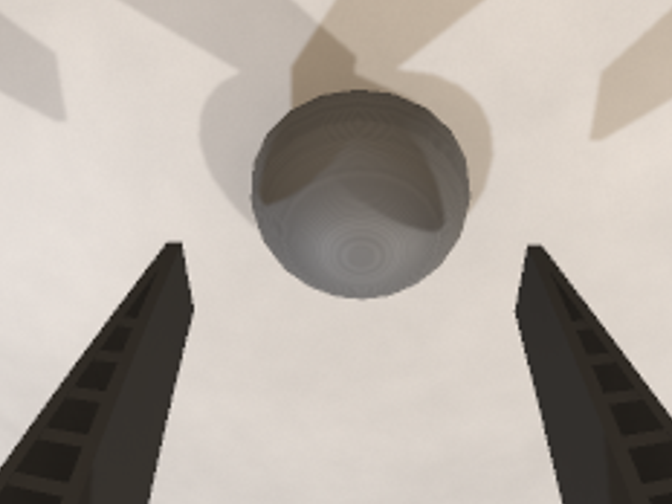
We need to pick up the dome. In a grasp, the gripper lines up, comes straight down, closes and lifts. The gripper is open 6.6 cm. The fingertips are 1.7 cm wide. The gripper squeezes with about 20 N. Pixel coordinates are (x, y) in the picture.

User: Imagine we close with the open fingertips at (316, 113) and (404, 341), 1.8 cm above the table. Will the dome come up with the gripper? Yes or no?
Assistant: No
